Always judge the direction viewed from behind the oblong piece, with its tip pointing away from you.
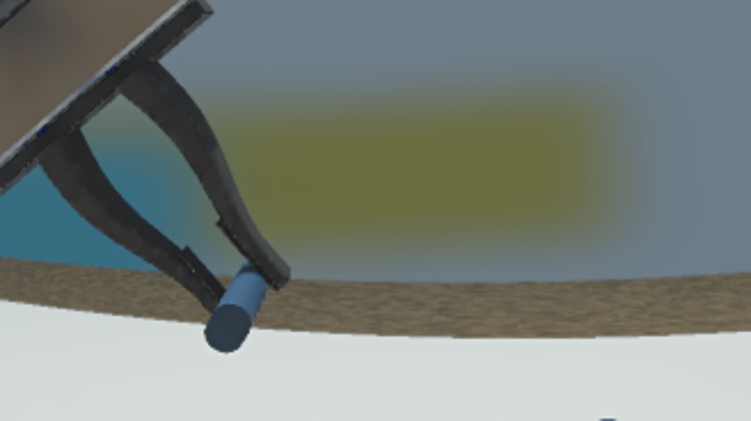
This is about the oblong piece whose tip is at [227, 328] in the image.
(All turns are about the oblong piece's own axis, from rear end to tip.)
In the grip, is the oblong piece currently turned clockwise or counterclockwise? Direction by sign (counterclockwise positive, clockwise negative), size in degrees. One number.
-19
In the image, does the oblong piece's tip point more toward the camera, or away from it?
Toward
